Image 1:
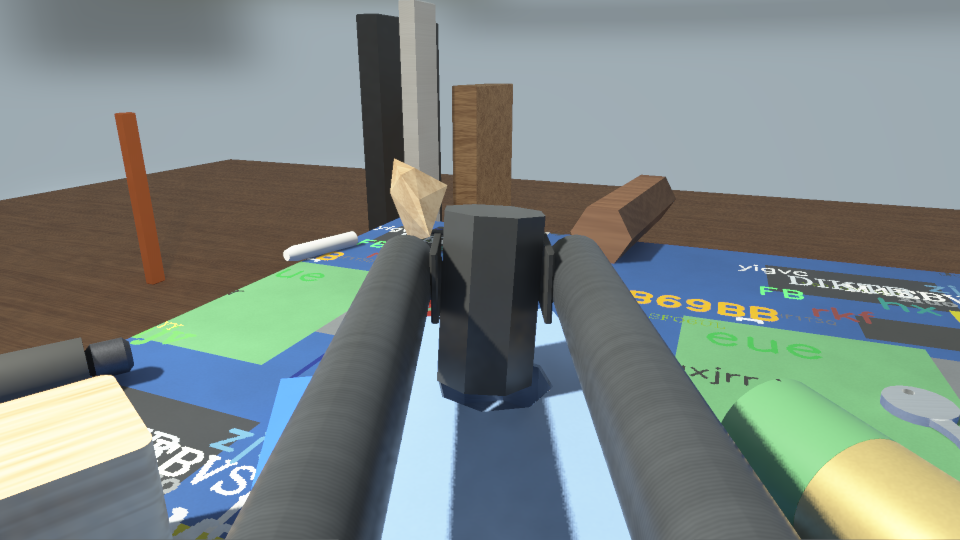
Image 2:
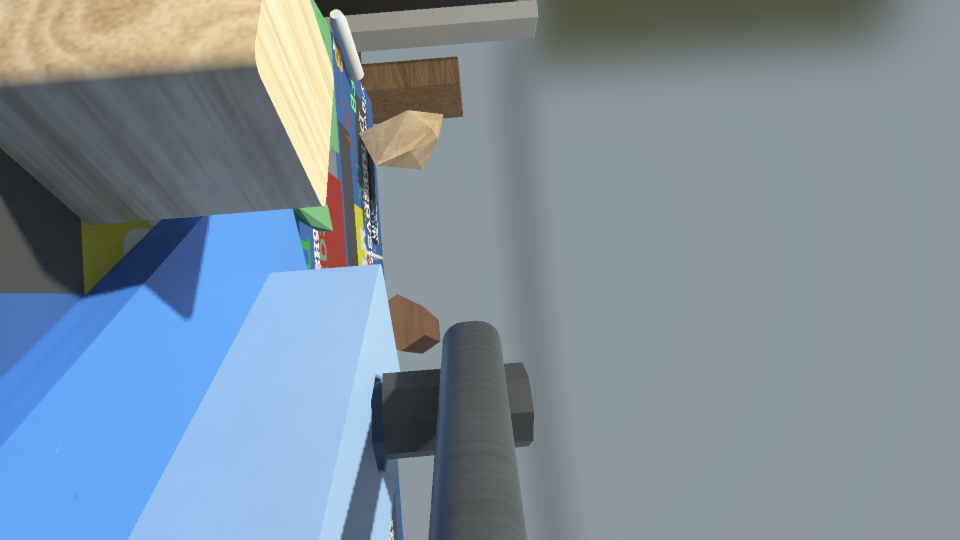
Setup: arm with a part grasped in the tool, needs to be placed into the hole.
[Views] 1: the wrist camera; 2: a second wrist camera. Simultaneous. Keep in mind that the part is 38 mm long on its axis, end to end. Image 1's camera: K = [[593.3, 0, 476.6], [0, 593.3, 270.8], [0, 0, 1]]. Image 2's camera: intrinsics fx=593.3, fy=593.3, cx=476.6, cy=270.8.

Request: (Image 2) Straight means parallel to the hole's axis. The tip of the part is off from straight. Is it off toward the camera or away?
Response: toward

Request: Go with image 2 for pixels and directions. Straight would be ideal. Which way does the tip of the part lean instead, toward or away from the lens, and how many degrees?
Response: Toward the lens, 6.8°

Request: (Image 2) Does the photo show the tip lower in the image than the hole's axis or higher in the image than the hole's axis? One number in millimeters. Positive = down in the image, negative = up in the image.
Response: -1.7

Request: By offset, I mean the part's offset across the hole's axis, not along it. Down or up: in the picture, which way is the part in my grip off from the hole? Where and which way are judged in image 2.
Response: up

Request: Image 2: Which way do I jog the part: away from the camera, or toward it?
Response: away

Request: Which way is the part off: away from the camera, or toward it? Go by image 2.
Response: toward
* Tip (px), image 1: (483, 375)
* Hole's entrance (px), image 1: (493, 380)
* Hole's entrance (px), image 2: (380, 423)
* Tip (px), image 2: (385, 416)
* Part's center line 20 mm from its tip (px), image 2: (460, 409)
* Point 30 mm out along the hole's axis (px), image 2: (493, 414)
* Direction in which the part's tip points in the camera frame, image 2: [-0.99, 0.06, -0.11]
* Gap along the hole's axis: 1.5 mm
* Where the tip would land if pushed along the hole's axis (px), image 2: (379, 416)
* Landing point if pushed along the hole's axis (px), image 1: (483, 381)
